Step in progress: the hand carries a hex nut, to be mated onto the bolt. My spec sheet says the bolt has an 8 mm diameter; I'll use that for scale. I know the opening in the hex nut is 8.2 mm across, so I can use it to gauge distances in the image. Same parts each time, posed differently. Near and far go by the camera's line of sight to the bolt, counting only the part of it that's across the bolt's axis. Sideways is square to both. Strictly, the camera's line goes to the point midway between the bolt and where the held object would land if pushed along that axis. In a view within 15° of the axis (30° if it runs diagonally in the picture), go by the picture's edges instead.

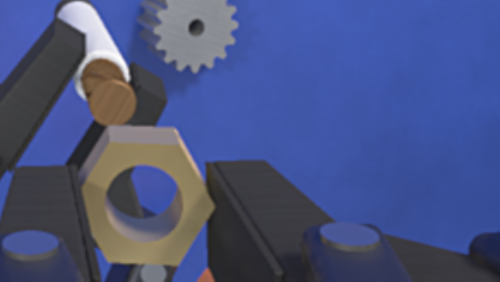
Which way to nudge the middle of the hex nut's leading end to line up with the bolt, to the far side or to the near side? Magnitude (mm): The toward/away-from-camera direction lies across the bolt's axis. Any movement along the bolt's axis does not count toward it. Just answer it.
far side, 5 mm
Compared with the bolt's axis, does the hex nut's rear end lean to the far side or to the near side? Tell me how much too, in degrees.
near side, 2.8°
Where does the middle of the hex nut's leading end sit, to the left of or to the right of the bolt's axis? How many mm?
left, 1 mm
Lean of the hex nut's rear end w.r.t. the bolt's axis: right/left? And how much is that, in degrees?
left, 4.3°

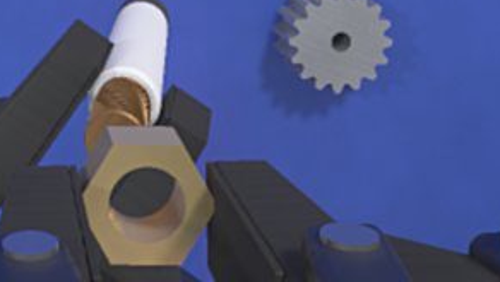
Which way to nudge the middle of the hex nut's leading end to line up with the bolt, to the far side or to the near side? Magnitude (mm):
near side, 1 mm
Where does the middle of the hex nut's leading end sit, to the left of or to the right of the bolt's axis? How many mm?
right, 4 mm
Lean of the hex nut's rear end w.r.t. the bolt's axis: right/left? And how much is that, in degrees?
right, 10.7°
